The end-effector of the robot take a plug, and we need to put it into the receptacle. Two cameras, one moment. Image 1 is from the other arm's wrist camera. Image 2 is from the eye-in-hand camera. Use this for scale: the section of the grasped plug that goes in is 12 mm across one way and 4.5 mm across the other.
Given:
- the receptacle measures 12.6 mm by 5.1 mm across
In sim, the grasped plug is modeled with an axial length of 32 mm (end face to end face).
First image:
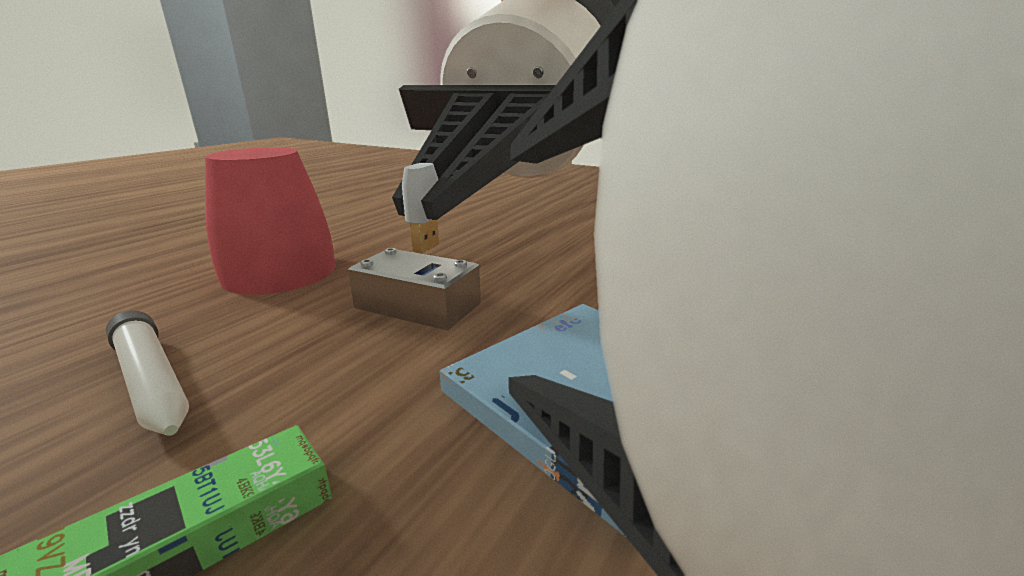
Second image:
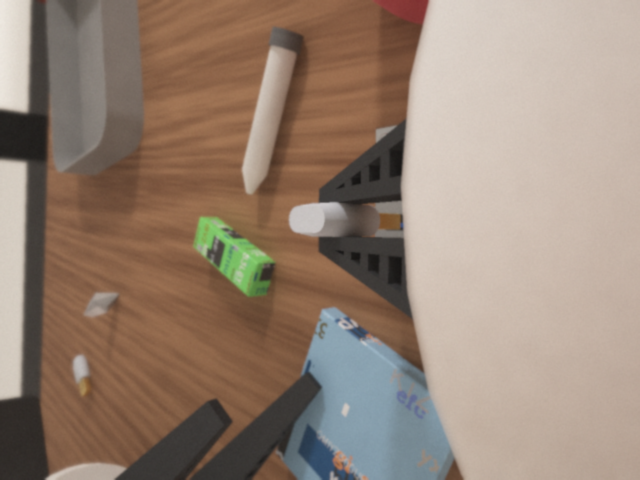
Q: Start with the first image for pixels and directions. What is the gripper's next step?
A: It's lined up and straight, so guide it straight in.
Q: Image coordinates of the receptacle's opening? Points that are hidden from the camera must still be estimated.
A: (427, 269)
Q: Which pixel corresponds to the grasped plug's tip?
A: (426, 248)
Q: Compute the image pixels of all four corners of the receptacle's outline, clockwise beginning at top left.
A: (413, 273), (431, 262), (442, 264), (424, 275)
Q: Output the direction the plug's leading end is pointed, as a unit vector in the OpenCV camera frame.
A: [0.01, 0.91, 0.41]
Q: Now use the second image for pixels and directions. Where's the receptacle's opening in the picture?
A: (401, 222)
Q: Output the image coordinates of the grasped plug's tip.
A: (384, 221)
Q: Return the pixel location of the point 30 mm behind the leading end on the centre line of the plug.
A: (311, 219)
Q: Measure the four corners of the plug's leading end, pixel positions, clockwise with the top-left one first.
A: (368, 214), (400, 213), (400, 229), (368, 229)
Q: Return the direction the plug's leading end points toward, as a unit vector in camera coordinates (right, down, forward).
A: [0.71, -0.01, 0.71]
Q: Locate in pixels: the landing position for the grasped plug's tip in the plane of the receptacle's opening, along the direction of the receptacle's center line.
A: (401, 222)
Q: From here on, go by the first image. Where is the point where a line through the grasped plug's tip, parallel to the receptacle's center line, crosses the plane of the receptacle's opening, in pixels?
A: (428, 269)
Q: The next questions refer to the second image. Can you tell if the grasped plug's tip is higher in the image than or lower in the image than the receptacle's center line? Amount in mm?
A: lower, 0.1 mm
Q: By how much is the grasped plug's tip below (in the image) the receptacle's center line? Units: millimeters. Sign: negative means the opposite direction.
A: +0.1
